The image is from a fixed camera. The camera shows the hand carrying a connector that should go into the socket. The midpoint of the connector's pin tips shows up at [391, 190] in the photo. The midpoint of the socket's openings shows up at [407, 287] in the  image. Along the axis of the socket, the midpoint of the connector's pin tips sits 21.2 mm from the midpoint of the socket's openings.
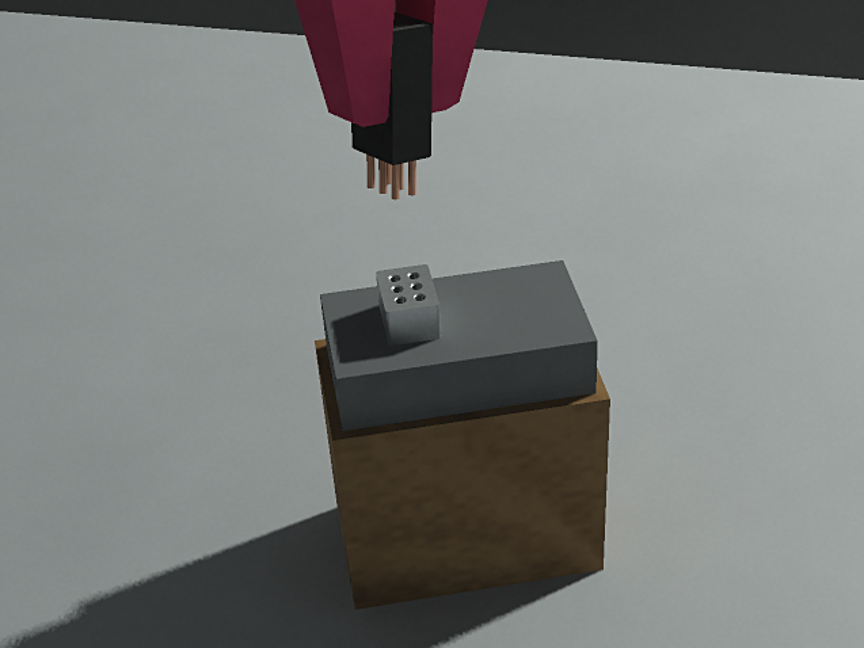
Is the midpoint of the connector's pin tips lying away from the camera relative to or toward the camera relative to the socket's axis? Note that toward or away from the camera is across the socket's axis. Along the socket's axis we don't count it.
toward
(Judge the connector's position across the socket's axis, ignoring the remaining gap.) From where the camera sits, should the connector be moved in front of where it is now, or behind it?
behind
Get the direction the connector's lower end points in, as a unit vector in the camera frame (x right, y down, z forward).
[-0.01, 0.86, 0.51]
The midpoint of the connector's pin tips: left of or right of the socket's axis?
left
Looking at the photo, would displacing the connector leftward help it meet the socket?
No
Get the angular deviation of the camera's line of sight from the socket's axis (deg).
55 degrees
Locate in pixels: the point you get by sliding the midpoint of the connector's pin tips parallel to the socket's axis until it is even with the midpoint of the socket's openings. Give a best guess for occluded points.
[400, 293]
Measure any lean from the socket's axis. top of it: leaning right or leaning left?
right
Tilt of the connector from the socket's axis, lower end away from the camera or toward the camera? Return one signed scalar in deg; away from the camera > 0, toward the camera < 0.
-12
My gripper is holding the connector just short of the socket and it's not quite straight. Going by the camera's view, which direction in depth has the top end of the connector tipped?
Away from the camera
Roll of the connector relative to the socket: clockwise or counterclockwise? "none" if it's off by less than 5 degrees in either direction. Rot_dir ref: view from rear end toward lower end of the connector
counterclockwise
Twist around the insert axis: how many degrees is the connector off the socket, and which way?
29°, counterclockwise
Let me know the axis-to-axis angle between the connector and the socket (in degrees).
13 degrees
